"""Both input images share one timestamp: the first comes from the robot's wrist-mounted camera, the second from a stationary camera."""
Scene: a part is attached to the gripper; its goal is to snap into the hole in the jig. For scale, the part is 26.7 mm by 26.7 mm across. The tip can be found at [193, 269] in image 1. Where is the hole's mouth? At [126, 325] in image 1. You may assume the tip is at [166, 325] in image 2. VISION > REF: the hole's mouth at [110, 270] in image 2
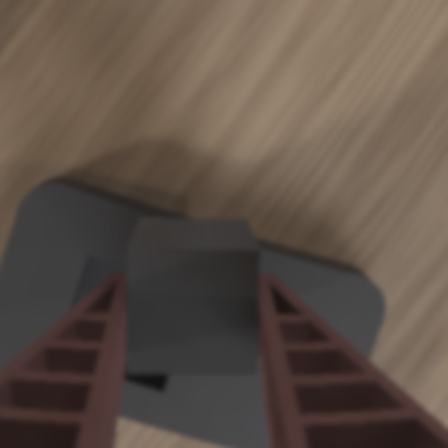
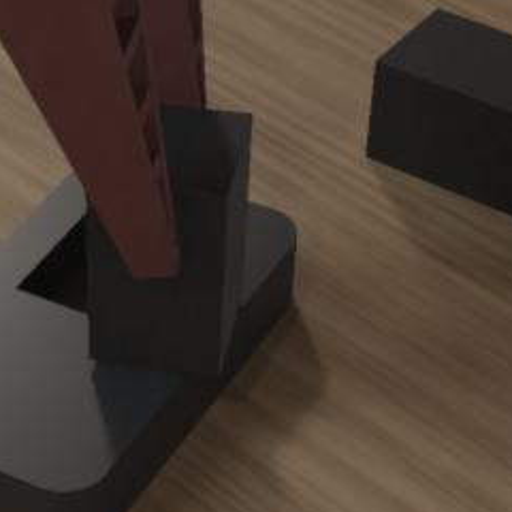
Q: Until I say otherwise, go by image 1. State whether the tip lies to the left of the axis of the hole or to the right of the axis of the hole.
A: Right
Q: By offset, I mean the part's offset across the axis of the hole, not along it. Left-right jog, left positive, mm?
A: 17.0 mm
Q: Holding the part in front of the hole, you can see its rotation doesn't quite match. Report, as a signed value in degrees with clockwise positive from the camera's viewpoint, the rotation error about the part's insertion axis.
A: -18 degrees
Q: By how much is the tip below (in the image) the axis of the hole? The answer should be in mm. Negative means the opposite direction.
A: -15.5
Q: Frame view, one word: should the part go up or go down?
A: down
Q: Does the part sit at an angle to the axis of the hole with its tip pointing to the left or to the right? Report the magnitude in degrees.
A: 0 degrees
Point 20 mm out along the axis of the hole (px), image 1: [119, 347]
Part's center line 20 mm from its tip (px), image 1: [193, 287]
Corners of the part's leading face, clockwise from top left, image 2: [117, 277], [242, 292], [219, 377], [88, 359]
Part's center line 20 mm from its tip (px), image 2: [168, 248]
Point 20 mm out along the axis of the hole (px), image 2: [109, 194]
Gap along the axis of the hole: 1.5 mm
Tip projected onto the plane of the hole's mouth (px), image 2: [166, 331]
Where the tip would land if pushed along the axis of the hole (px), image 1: [193, 268]
